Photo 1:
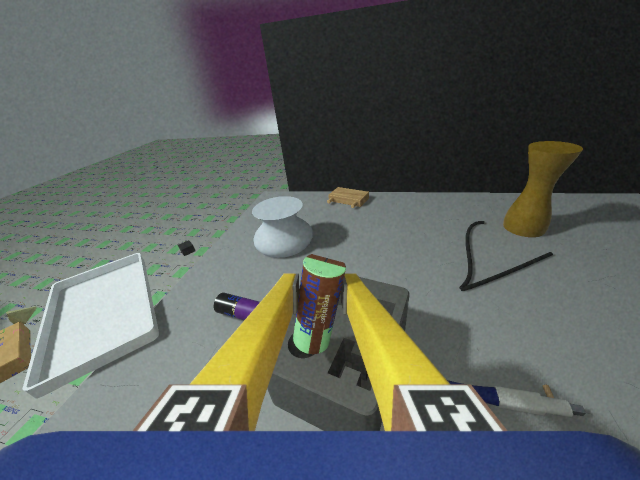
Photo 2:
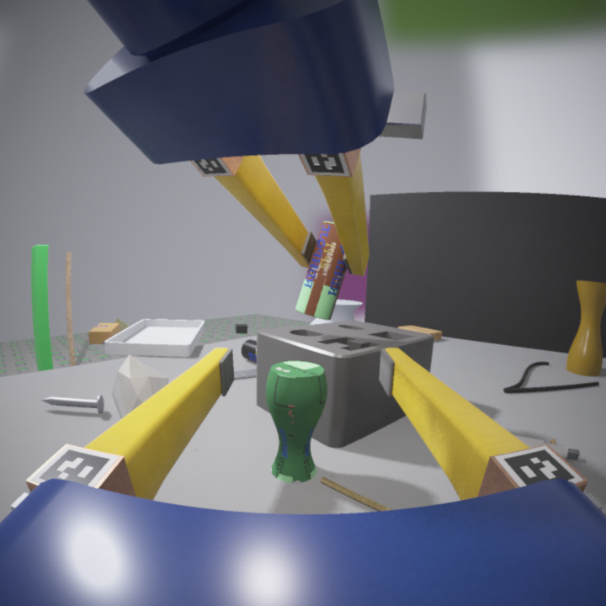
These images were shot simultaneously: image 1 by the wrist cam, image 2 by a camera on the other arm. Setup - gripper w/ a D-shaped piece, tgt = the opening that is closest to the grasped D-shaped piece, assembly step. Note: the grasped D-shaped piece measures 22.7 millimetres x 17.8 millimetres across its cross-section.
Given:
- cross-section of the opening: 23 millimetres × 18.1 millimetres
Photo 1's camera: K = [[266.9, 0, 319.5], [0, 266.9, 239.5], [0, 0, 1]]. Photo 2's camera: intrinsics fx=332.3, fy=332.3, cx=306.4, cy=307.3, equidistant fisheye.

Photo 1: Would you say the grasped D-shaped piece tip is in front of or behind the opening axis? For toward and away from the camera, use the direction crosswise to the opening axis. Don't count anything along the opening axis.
In front
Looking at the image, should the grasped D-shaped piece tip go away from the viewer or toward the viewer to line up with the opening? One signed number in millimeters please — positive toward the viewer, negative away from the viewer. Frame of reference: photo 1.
-8
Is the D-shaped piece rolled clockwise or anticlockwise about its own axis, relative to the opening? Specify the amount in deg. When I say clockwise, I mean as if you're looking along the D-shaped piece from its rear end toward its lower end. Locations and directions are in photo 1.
Anticlockwise, 10°
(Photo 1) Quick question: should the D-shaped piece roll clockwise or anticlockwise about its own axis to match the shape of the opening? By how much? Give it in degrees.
Clockwise, 10°
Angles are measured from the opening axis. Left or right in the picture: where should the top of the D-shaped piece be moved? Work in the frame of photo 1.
Left
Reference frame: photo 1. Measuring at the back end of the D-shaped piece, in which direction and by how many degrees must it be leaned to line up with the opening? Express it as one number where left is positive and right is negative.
+15°
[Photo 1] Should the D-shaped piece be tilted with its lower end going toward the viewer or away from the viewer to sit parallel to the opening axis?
Away
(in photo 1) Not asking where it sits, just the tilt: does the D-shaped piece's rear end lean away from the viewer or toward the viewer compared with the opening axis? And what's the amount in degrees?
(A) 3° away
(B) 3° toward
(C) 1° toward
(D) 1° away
A
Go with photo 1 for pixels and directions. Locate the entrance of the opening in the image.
(304, 342)
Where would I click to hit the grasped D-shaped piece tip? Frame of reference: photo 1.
(311, 339)
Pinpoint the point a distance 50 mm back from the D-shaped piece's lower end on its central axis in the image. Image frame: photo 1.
(323, 273)
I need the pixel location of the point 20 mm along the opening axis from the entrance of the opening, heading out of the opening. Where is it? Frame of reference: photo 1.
(300, 323)
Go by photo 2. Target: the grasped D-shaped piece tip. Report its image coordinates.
(313, 314)
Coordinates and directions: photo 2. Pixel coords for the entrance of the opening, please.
(307, 332)
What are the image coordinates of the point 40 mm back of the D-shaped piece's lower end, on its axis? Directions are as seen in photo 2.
(332, 252)
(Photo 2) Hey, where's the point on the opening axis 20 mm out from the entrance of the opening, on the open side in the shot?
(308, 302)
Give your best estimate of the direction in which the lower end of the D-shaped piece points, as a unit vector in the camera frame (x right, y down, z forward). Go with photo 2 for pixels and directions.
[-0.30, 0.95, 0.10]
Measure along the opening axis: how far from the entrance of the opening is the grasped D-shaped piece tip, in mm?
13 mm
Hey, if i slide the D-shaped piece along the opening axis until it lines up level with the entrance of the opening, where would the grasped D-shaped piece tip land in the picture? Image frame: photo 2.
(312, 335)
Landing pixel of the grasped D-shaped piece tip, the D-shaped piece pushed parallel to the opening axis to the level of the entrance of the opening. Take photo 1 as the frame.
(313, 351)
